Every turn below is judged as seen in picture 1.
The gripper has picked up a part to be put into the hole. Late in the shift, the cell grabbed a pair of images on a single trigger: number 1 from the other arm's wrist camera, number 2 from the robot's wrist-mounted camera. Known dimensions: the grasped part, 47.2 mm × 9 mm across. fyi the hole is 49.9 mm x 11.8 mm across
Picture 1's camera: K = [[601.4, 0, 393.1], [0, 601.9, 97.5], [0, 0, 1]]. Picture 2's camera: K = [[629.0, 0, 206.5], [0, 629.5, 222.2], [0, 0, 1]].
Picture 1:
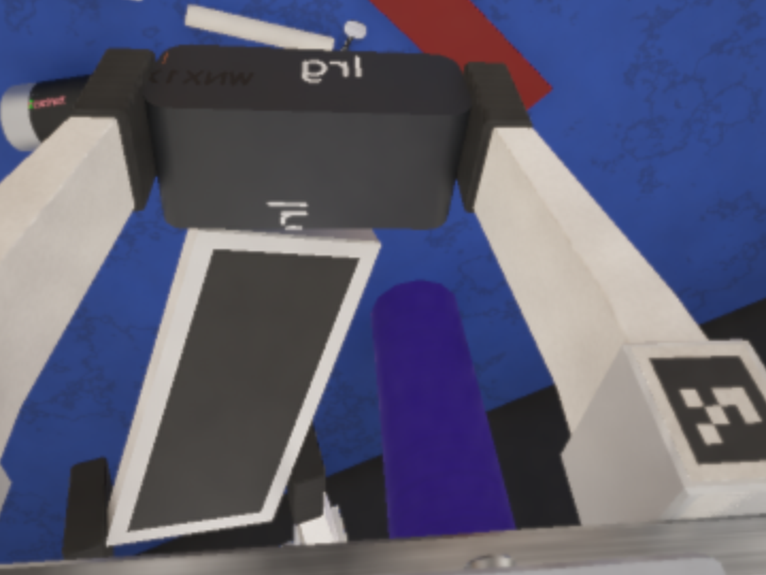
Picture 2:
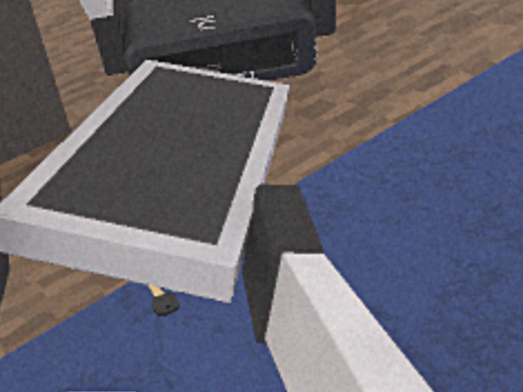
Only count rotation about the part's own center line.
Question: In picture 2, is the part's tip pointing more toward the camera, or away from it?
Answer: away
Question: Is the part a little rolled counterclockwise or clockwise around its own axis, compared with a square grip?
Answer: counterclockwise
